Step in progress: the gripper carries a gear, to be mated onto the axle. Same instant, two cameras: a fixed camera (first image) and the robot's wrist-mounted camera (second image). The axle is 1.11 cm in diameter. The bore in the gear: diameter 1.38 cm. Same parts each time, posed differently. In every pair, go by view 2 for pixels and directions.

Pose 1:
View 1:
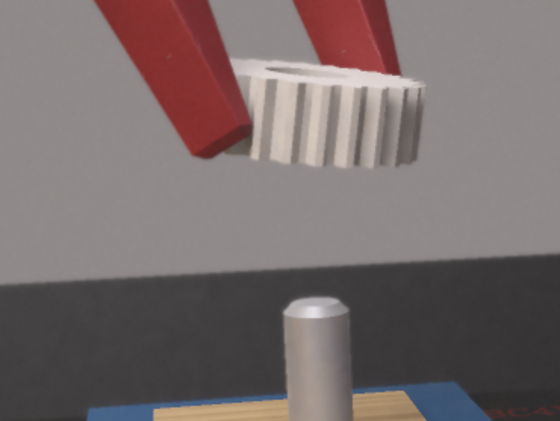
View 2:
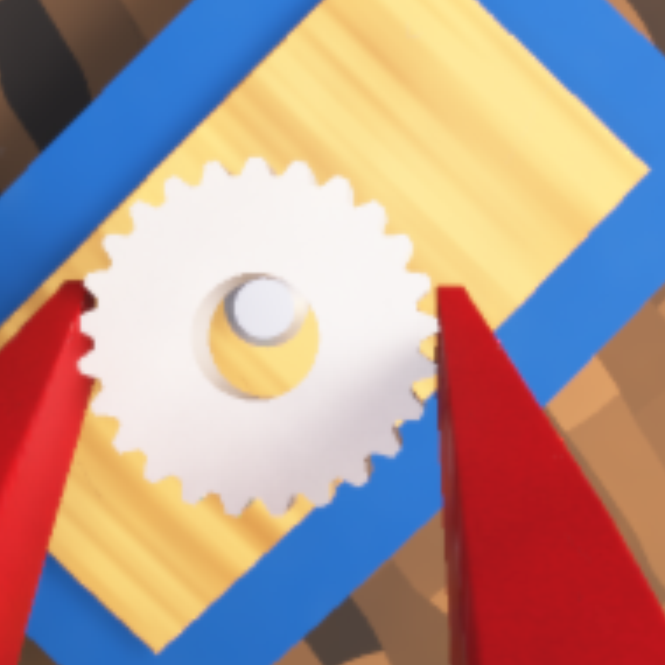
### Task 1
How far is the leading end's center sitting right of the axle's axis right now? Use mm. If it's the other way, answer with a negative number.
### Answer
2.6
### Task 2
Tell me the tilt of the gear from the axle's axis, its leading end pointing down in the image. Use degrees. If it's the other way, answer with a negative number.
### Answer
9
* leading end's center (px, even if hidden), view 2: (268, 337)
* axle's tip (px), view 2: (264, 308)

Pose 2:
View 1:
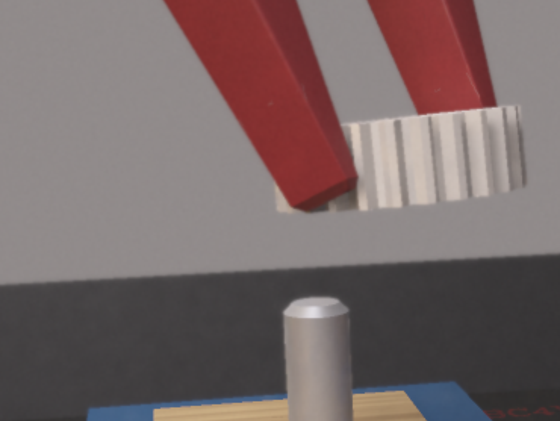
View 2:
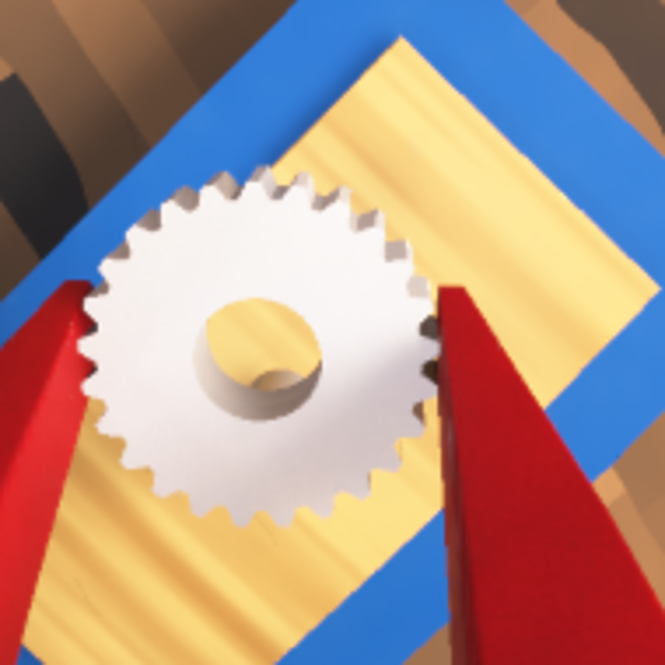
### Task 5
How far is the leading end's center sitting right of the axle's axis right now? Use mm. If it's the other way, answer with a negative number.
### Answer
2.0
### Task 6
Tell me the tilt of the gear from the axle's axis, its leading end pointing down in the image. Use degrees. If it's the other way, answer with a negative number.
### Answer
-5
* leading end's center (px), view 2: (266, 332)
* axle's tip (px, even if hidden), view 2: (263, 455)

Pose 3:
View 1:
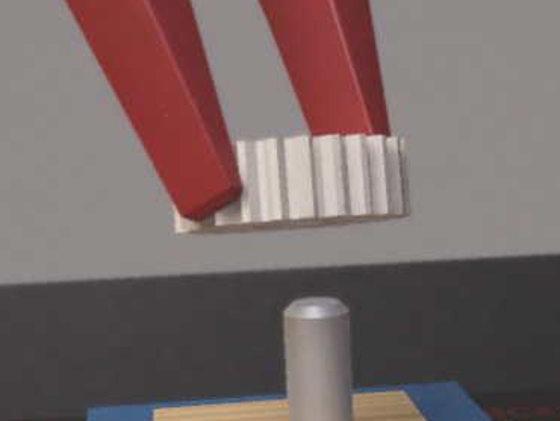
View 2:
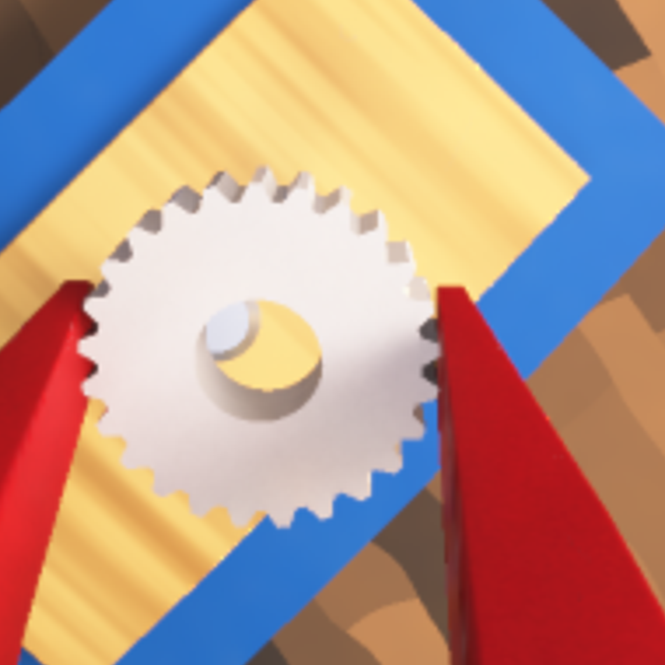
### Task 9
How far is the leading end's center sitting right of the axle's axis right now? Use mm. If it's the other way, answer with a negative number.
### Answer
5.2
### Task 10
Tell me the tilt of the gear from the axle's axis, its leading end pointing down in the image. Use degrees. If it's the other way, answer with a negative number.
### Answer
-8
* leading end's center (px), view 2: (265, 332)
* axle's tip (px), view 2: (217, 320)

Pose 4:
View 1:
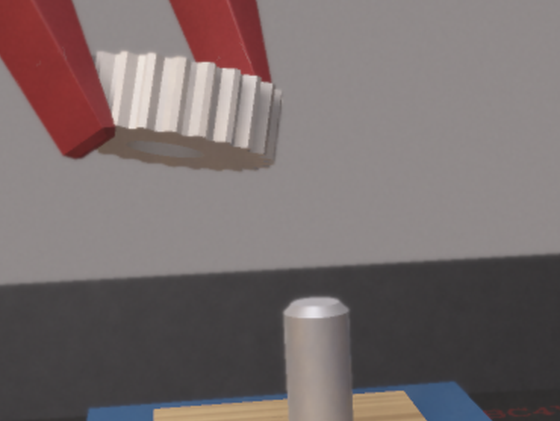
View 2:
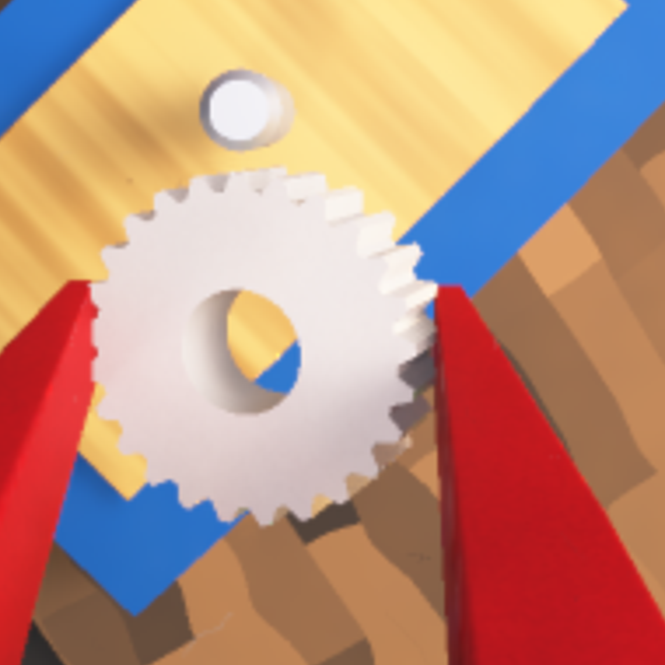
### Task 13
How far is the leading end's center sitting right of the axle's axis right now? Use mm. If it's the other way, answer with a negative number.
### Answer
7.6
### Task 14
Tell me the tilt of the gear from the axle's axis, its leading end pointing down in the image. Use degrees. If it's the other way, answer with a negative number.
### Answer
-1
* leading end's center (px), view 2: (282, 334)
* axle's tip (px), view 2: (238, 110)

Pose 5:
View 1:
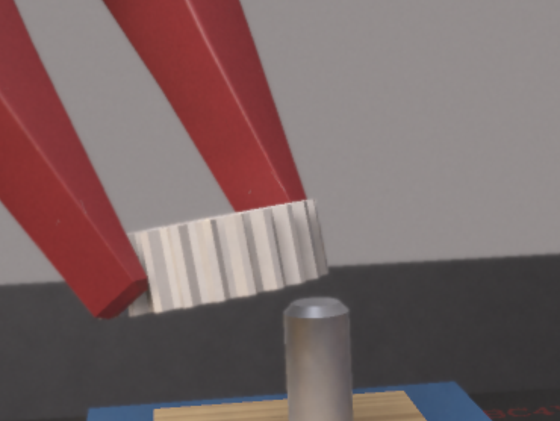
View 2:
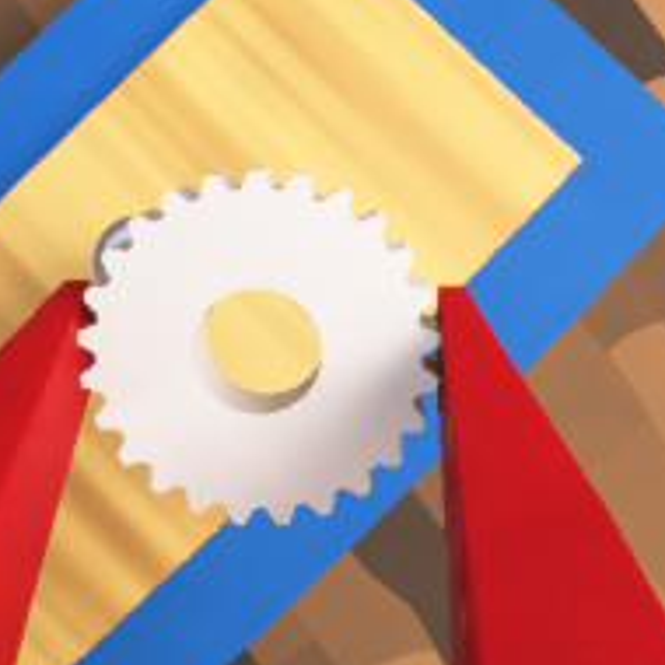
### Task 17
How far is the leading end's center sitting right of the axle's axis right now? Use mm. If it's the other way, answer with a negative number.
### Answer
15.9
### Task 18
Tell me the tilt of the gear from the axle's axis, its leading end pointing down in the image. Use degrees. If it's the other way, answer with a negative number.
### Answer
-10
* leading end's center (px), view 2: (266, 334)
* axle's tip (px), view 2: (136, 259)

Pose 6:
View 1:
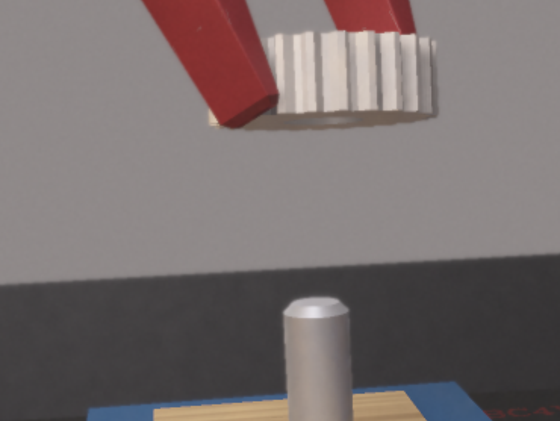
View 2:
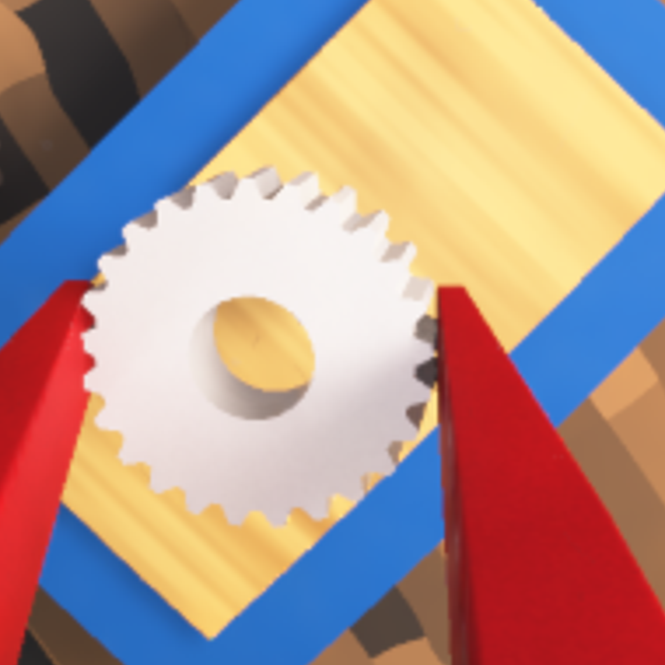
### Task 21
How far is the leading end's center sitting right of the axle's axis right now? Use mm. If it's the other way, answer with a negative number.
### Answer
-5.2
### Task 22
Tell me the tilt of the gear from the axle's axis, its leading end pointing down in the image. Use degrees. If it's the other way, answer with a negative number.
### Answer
-5
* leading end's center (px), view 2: (272, 333)
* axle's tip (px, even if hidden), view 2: (327, 295)
